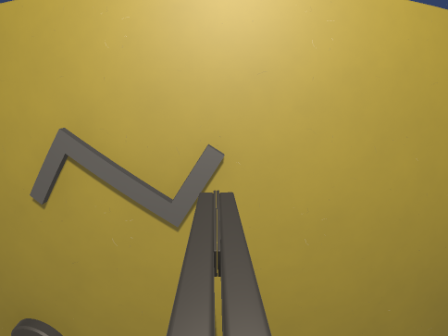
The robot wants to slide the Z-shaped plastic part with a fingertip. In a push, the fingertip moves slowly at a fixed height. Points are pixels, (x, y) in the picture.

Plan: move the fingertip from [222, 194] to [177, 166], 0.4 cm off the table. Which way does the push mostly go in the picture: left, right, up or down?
left

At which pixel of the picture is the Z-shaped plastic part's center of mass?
[117, 176]

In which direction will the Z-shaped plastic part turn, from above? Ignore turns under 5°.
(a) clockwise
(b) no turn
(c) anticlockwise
c
